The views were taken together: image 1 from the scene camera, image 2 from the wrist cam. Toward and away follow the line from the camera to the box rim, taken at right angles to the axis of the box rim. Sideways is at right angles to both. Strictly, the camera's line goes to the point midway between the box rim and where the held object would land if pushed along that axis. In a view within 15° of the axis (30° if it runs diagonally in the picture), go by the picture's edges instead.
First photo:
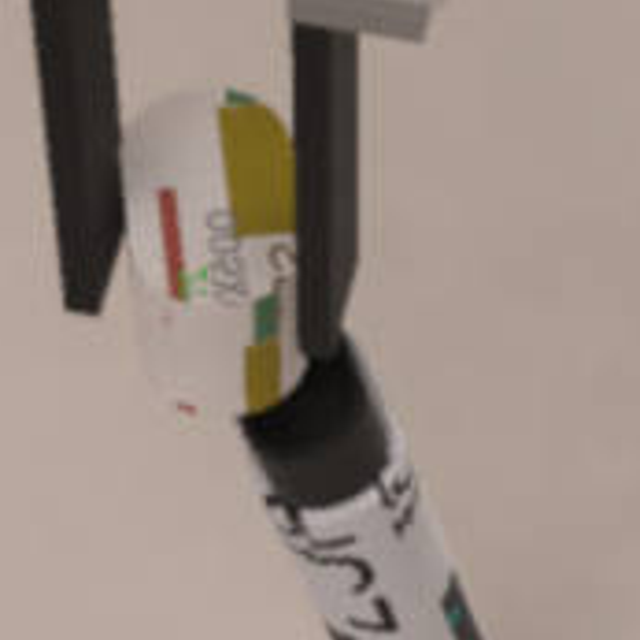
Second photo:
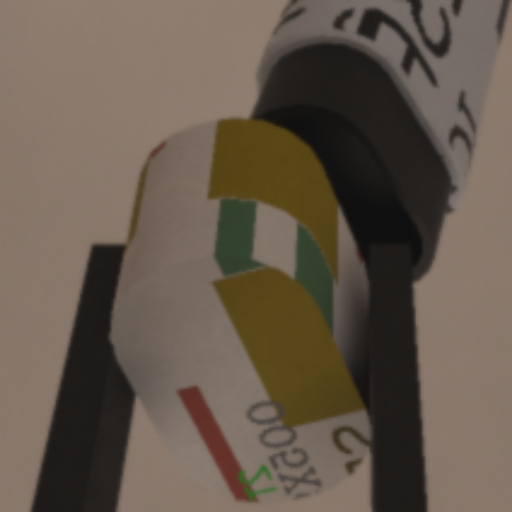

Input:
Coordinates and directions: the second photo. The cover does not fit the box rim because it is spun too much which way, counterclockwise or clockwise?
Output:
clockwise

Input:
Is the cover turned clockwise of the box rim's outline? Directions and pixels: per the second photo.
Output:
Yes.

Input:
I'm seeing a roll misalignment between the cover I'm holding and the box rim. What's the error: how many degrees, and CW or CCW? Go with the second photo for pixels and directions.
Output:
11° CW

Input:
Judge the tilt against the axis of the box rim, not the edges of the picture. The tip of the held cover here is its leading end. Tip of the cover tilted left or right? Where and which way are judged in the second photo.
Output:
Left

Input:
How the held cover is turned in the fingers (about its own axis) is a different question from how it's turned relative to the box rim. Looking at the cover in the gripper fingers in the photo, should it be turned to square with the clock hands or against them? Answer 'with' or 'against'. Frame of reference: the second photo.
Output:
with

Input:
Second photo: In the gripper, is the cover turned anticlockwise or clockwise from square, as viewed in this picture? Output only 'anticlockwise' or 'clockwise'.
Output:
anticlockwise

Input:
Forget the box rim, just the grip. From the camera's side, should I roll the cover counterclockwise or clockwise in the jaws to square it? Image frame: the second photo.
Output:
clockwise

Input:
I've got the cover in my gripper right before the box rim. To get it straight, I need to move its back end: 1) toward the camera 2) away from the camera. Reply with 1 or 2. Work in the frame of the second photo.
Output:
2

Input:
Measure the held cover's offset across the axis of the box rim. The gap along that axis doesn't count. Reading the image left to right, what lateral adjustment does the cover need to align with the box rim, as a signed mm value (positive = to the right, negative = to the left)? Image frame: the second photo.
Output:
+7 mm

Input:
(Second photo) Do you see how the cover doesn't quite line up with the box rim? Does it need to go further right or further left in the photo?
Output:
It needs to go further right.

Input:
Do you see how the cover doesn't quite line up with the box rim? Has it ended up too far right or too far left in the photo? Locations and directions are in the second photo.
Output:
It's ended up too far left.
